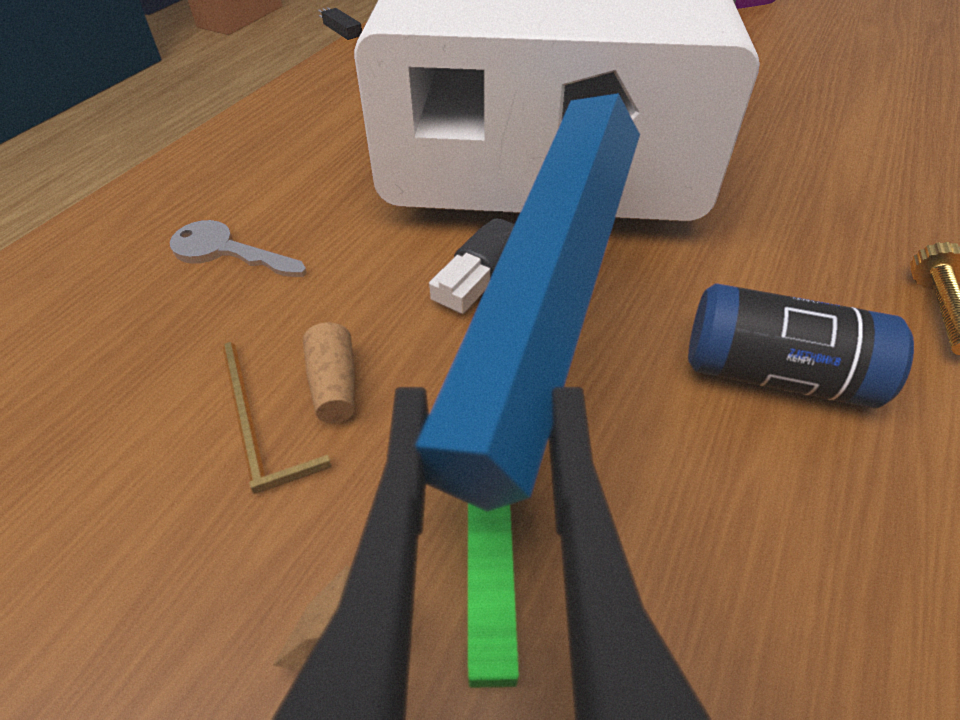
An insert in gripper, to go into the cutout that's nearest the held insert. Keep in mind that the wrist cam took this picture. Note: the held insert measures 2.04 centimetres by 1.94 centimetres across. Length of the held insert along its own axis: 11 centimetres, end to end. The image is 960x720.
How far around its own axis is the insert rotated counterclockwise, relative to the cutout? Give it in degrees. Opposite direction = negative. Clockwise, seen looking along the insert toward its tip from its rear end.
0
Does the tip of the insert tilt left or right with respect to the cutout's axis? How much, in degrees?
13° right
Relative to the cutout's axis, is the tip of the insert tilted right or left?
Right
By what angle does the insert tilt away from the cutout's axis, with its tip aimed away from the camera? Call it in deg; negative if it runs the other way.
0
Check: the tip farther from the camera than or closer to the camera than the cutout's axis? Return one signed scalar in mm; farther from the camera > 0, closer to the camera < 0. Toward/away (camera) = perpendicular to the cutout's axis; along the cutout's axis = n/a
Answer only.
0
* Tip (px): (600, 127)
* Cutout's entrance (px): (595, 111)
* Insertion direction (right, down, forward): [0.09, -0.75, 0.66]
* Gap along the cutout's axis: 9 mm
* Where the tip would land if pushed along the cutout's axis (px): (599, 111)
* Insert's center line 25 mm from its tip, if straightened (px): (603, 180)
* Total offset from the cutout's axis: 1 mm
